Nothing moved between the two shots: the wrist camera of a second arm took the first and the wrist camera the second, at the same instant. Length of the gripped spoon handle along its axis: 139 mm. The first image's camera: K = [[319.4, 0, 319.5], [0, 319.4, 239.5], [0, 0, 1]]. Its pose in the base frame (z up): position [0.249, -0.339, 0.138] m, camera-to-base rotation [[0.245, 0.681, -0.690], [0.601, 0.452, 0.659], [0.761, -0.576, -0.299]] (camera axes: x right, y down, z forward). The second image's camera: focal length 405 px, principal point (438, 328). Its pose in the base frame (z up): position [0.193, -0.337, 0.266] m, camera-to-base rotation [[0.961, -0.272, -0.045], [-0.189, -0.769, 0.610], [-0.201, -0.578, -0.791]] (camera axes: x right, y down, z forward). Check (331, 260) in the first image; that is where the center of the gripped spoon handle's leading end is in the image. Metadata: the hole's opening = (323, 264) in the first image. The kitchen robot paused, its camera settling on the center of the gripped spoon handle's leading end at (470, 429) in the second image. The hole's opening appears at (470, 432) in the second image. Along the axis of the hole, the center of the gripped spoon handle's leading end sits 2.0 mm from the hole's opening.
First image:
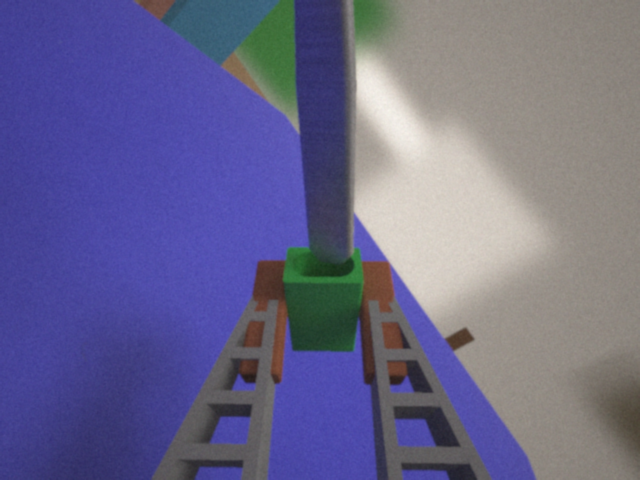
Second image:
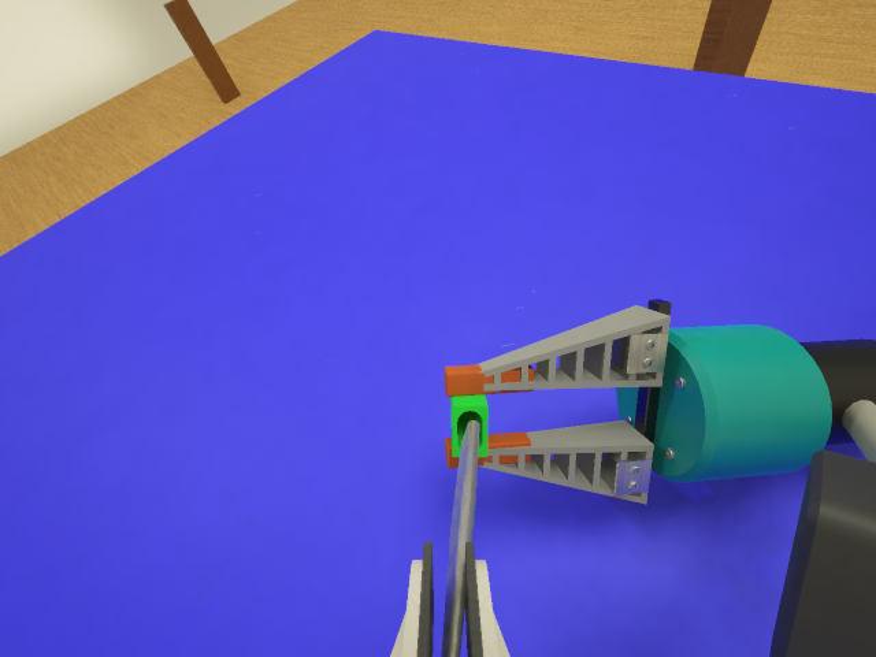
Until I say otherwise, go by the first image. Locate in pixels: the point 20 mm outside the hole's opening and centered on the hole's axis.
(323, 212)
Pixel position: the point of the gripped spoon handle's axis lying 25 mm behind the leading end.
(328, 185)
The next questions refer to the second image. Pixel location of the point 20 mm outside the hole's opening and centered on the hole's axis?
(473, 459)
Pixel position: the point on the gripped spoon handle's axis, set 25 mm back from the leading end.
(467, 466)
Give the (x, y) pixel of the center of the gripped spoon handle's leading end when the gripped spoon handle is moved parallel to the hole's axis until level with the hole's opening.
(470, 426)
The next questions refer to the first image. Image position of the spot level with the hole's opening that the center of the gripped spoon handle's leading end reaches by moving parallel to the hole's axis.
(330, 264)
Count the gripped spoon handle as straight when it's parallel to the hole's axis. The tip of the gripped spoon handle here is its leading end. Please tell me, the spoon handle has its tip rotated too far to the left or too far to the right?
Too far to the right.
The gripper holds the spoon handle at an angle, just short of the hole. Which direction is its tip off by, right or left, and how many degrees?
Right, 2.5 degrees
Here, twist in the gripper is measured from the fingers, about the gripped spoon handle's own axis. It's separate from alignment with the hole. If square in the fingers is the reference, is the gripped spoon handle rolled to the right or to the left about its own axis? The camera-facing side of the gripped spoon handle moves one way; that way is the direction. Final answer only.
Left
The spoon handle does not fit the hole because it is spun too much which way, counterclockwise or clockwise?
clockwise
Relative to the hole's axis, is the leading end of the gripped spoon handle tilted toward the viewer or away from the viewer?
Toward
